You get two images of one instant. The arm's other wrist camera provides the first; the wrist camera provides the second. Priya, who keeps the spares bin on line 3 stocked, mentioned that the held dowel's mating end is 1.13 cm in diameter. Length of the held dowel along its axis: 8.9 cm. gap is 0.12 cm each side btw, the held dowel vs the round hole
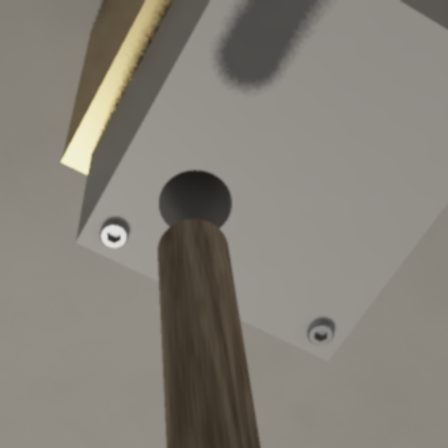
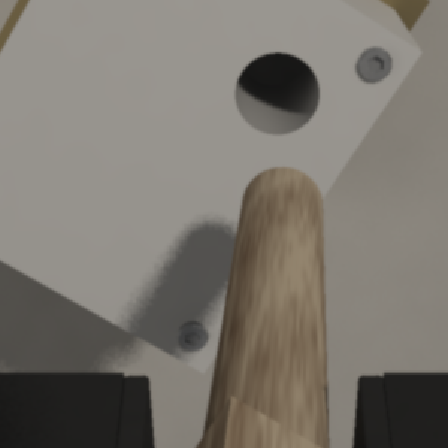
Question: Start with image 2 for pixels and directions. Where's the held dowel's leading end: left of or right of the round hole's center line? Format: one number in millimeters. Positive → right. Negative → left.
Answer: 0.1
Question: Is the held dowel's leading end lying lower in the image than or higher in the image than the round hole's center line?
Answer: lower
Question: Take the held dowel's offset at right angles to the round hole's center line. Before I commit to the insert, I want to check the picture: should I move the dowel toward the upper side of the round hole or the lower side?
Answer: Move it toward the upper side in the picture.
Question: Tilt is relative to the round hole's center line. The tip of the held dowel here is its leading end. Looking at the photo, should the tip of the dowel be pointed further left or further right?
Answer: It should be pointed further left.
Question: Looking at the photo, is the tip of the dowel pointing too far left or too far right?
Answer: It's pointing too far right.
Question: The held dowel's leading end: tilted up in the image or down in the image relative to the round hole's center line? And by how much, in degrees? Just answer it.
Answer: 0°
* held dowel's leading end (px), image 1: (193, 251)
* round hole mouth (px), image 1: (195, 203)
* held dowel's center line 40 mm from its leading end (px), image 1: (208, 400)
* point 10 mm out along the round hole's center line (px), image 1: (195, 229)
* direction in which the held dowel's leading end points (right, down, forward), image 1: [-0.07, -0.57, 0.82]
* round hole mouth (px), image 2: (277, 94)
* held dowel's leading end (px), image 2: (282, 205)
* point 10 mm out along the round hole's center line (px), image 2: (278, 109)
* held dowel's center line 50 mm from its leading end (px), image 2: (270, 368)
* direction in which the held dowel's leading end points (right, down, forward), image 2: [0.05, -0.34, 0.94]
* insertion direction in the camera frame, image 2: [0.00, -0.33, 0.94]
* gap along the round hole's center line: 32.6 mm
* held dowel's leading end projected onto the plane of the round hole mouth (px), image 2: (277, 142)
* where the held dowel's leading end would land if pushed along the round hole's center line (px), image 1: (192, 164)
